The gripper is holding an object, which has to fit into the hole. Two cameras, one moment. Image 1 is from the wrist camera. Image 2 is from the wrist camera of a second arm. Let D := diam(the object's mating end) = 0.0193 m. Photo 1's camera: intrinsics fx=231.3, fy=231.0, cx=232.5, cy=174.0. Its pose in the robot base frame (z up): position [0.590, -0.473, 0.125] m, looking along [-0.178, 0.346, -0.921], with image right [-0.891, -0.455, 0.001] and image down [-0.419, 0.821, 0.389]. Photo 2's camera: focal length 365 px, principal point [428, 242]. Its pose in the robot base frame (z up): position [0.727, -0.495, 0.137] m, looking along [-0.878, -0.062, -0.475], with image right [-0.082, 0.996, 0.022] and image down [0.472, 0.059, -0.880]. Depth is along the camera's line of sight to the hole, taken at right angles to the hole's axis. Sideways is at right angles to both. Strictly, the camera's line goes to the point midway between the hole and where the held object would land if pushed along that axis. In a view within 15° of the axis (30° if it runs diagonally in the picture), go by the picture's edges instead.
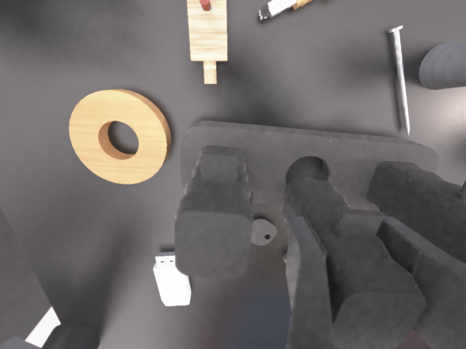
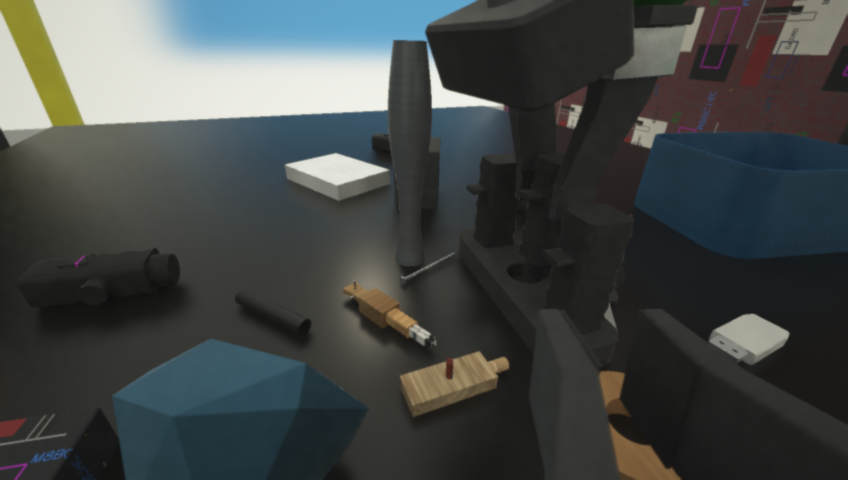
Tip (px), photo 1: [302, 192]
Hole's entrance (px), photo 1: [307, 176]
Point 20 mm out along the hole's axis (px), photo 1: [321, 195]
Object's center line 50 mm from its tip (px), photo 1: [343, 266]
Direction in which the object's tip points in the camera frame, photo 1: [0.00, -0.42, 0.91]
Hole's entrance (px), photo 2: [525, 272]
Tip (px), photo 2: [539, 269]
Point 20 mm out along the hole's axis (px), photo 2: [530, 243]
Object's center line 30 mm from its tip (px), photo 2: [549, 225]
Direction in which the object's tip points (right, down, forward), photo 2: [-0.06, 0.88, 0.46]
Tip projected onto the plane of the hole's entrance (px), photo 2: [538, 271]
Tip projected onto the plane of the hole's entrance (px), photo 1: [301, 190]
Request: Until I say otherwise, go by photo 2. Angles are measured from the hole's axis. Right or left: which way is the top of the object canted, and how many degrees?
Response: Right, 2 degrees
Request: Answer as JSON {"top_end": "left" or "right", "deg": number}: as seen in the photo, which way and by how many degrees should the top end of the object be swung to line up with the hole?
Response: {"top_end": "left", "deg": 2}
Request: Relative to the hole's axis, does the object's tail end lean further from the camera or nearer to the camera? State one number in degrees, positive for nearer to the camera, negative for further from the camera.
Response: -1
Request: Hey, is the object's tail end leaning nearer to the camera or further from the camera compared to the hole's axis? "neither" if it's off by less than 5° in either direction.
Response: neither
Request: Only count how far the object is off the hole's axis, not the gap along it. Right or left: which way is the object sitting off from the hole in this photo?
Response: right
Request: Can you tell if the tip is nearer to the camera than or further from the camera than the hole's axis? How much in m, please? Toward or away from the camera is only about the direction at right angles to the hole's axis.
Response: Further, 0.004 m
